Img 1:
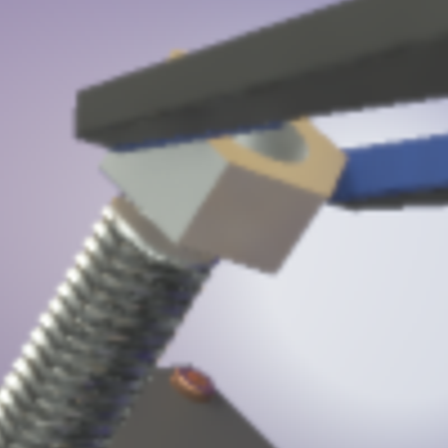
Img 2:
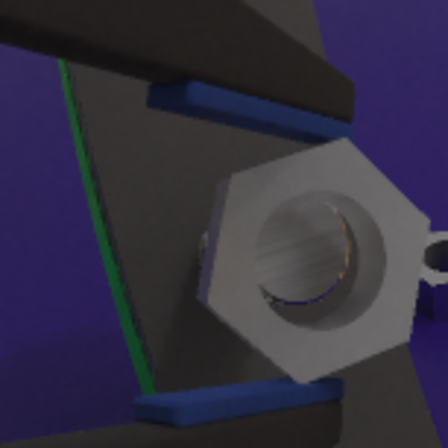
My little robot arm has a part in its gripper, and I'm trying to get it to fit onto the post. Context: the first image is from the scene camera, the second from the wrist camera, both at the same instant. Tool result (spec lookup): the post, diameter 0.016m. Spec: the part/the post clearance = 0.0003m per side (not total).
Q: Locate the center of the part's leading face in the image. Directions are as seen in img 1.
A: (198, 203)
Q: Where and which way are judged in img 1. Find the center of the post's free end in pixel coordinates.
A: (167, 227)
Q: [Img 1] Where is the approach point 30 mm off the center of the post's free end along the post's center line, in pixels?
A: (276, 41)
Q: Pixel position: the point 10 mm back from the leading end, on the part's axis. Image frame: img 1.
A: (237, 143)
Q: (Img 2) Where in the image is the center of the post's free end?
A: (297, 247)
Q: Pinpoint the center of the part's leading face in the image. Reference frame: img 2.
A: (299, 259)
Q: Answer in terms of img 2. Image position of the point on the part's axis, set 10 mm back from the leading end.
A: (314, 260)
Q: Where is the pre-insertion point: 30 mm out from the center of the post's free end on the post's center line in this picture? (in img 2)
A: (353, 237)
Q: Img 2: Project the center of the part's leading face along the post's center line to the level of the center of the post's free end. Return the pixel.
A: (292, 260)
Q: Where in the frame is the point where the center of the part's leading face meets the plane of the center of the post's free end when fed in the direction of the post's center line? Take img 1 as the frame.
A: (181, 232)
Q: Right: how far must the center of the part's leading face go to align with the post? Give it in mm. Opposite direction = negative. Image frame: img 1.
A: -1.8
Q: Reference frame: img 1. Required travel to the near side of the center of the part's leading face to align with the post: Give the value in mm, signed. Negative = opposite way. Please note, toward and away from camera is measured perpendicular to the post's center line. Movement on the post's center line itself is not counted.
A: +0.6
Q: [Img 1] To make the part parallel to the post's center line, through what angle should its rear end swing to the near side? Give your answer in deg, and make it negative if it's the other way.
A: 0
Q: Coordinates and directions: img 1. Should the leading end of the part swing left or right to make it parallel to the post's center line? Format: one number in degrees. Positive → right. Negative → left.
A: +2
